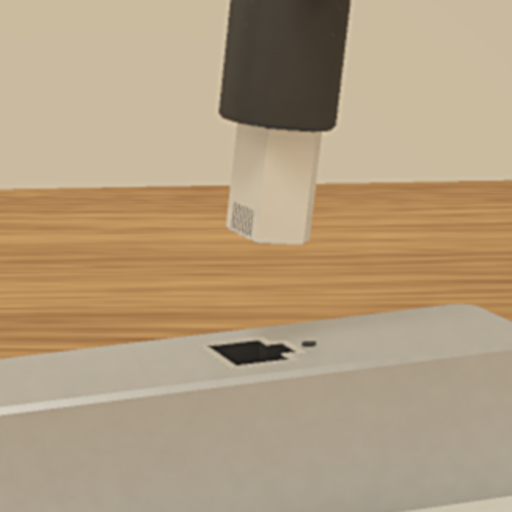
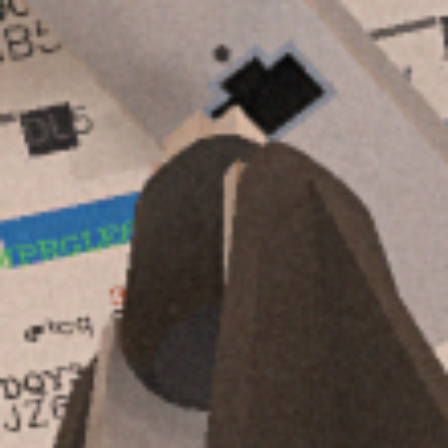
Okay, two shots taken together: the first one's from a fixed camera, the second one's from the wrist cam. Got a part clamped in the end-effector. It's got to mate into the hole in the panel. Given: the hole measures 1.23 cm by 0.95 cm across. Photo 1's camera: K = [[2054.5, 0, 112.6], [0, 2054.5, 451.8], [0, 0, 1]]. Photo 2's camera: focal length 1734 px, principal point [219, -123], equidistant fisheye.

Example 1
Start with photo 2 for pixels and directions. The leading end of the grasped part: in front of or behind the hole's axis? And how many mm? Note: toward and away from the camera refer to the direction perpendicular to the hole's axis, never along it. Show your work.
Photo 2: tip at [215, 158], hole at [267, 103]
Photo 1: tip at [263, 237], hole at [247, 352]
Let g be the gap along the axis, d the offset away from photo 2's camera, and s the offset to the right in photo 2
s ≈ -7.3 mm
In photo 2 it looks 4.2 mm out along the axis: 0.44 g + 0.9 d + 0.04 s = 4.2
In photo 1 it looks 15.3 mm out along the axis: 0.97 g + 0.03 d - 0.24 s = 15.3
Solving: g = 14.0 mm, d = -1.9 mm
=> 1.9 mm in front

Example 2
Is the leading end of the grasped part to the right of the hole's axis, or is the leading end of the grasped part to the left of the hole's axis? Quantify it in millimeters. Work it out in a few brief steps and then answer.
Tip at [215, 158], hole at [267, 103]
Gap along the axis ≈ 14.0 mm
Pushed straight in, it lands at [204, 105]
Its miss has a component of 61.6 px to the left
Scale that way ≈ 8.44 px/mm
Offset = 61.6 / 8.44 = 7.3 mm
=> 7.3 mm left

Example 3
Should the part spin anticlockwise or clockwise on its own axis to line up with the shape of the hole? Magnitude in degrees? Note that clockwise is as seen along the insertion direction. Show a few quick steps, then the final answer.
Across its tip, its midline runs from [176, 189] to [255, 125]
Matched to the hole, that would run from [175, 188] to [256, 126]
So it's rolled about 2° anticlockwise
=> 2° clockwise

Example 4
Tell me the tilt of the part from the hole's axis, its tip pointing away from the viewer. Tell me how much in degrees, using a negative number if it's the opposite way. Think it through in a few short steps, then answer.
Tip at [215, 158]
50 mm back along its center line: [214, 357]
If it were straight, that would be at [271, 417]
The difference has a component of 67.5 px toward the viewer
At about 9.57 px/mm, that's 67.5 / 9.57 = 7.1 mm
Its tail end leans asin(7.1 / 50) = 8° that way, so its tip points away from the viewer
=> 8
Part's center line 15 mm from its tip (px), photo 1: [276, 123]
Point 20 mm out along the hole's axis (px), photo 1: [241, 202]
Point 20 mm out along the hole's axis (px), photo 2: [290, 180]
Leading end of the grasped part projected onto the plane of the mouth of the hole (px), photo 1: [267, 339]
